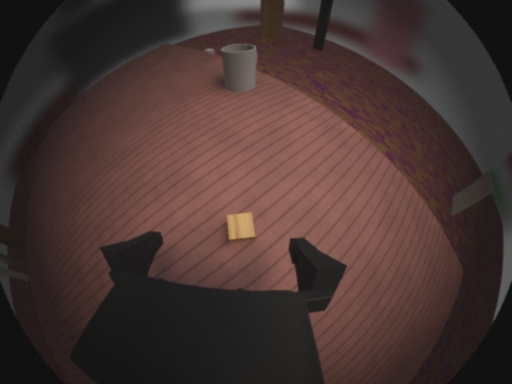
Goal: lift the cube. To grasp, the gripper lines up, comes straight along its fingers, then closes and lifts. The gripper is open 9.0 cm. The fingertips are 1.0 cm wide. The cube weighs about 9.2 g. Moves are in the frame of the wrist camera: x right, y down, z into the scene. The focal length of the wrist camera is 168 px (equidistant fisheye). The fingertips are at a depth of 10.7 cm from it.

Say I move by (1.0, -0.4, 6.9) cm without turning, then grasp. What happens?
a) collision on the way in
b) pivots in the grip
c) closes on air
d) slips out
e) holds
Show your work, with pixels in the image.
Open fingertips: (202, 218) and (286, 220)
Their height above the table: 1.4 cm
Way in: clear.
The fingers overlap it by 2.0 cm from their tips.
Width at the pads: 2.6 cm
Once gripped, the pads press on it head-on.
Weight: about 9.2 g
Center of mass: (241, 228)
The pads can hold that.
Answer: e

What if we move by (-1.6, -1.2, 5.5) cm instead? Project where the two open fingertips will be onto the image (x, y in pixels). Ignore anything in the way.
(175, 212) and (262, 215)

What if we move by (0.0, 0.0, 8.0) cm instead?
(197, 220) and (275, 222)

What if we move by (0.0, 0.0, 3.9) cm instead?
(183, 227) and (280, 231)

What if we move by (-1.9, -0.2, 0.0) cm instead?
(143, 232) and (261, 241)
